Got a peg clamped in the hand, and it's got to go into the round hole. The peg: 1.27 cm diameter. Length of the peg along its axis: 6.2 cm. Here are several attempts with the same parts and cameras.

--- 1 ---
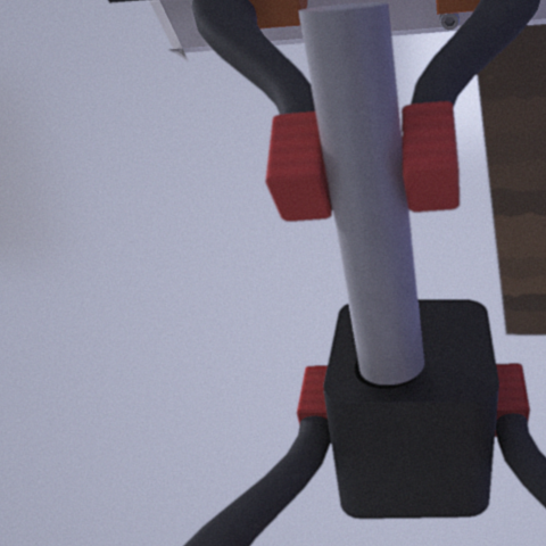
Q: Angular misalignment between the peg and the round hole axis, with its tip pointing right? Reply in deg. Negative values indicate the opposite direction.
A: 4
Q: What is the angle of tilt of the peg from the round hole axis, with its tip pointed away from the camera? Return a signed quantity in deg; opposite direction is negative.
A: -4
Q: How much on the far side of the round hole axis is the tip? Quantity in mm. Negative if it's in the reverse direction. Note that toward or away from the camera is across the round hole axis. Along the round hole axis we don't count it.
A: -1.9
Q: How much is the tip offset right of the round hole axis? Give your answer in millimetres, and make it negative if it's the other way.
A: 1.0
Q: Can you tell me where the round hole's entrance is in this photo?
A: (387, 367)
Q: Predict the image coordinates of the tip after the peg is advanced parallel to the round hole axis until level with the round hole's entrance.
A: (392, 372)

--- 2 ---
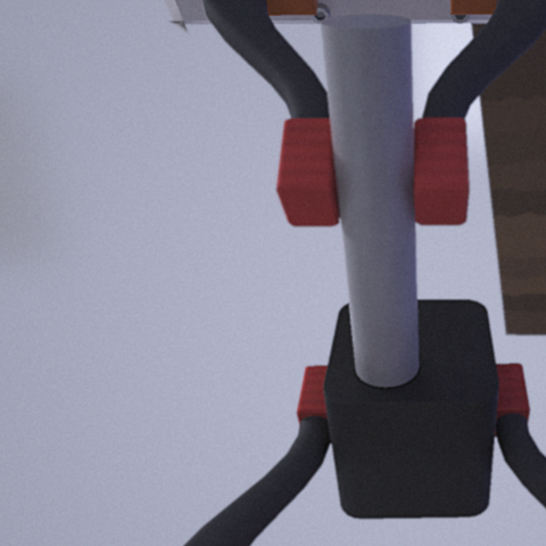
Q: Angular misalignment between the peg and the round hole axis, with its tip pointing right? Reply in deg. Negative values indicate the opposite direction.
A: 0
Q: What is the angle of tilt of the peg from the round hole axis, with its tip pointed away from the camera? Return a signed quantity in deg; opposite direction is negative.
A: 0
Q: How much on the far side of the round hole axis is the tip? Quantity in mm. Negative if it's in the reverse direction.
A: 0.0
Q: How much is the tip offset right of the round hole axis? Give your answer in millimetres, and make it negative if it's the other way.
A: 0.0
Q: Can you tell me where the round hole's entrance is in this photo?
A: (387, 367)
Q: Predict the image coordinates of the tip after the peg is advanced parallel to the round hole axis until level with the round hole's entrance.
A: (387, 367)

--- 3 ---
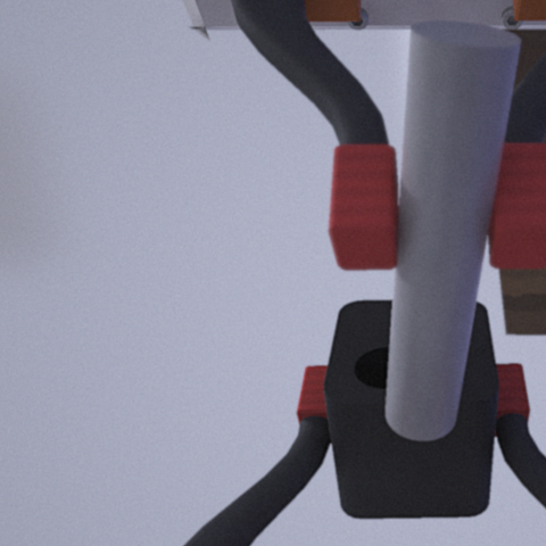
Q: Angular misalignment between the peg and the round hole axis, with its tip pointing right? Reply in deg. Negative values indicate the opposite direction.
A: -5
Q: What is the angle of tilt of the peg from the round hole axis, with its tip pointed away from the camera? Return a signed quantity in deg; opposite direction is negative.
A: 3
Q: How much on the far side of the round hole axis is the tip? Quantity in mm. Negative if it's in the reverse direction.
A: -16.1
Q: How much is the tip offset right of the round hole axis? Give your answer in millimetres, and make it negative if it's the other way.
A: 6.0
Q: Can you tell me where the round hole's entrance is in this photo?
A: (387, 367)
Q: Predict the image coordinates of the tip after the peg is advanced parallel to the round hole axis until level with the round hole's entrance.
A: (421, 421)

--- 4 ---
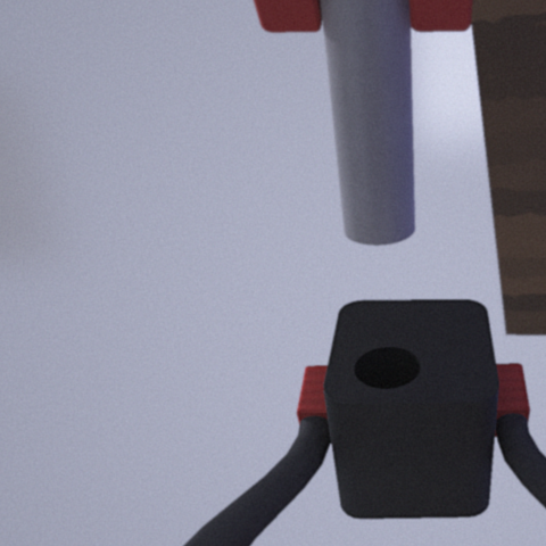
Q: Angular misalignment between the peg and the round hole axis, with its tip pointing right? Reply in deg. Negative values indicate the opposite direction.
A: 0
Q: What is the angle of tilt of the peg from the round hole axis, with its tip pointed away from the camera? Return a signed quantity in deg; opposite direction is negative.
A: 0
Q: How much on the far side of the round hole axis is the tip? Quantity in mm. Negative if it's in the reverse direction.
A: 2.8
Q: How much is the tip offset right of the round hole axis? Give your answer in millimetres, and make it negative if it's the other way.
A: 0.1
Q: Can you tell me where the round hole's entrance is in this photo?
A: (387, 367)
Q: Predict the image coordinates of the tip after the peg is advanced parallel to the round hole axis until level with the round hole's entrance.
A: (387, 358)

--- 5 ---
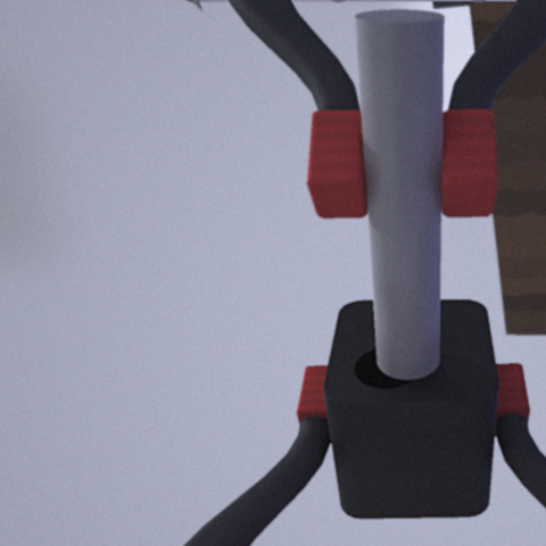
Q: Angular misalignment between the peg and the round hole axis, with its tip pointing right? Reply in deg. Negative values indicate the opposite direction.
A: 0
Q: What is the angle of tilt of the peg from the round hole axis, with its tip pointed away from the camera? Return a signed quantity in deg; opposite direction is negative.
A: 0
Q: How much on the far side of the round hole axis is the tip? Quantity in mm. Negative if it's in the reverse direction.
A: 1.4
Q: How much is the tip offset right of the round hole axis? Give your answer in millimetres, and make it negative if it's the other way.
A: 4.3
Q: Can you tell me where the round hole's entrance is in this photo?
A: (387, 367)
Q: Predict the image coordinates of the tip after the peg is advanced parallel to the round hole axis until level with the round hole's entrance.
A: (408, 361)

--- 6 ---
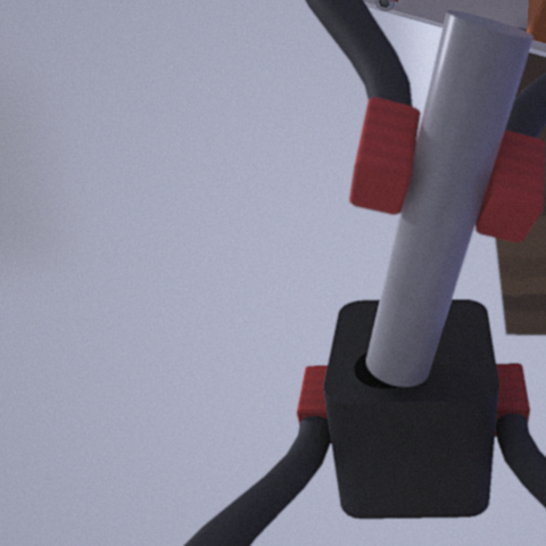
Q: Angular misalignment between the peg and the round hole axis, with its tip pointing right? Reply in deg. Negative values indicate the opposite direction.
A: -14
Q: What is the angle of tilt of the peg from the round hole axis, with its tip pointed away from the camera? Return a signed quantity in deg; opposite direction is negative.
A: 0
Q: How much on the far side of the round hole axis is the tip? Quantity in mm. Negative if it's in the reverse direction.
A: -1.8
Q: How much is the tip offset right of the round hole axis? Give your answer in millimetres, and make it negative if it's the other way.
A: 2.1
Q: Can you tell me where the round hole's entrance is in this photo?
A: (387, 367)
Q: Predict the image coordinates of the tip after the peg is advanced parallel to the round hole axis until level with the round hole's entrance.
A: (398, 371)

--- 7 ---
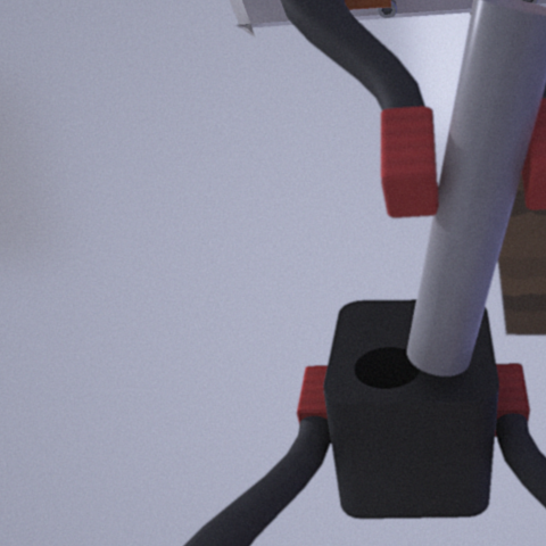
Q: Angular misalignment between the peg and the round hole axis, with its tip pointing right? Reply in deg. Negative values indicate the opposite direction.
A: -10
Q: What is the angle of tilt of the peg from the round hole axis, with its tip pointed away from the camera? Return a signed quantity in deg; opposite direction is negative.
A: 1
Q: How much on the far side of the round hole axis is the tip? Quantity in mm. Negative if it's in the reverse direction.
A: -0.6
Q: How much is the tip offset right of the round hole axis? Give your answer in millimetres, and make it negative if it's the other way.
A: 10.3
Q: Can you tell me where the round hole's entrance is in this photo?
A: (387, 367)
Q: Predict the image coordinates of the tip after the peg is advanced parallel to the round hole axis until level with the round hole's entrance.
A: (438, 367)

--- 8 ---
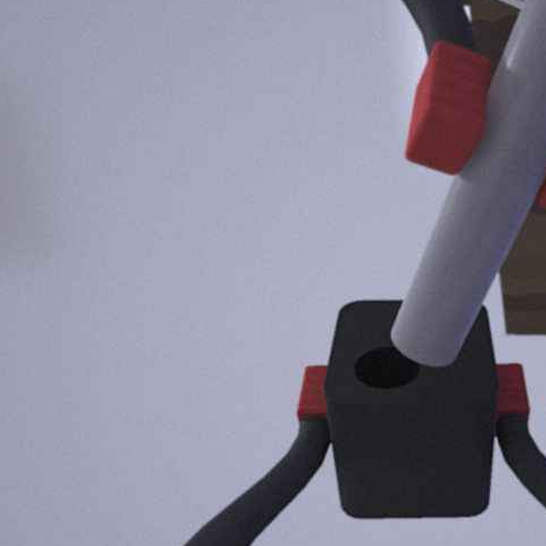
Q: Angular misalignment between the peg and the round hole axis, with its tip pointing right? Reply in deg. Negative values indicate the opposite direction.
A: -21
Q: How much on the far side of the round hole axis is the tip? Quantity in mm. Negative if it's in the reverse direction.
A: -6.9
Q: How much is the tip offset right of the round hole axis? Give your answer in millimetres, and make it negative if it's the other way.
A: 7.2
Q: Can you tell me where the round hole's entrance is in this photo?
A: (387, 367)
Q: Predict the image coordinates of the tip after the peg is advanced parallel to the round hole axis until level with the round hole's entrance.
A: (424, 387)
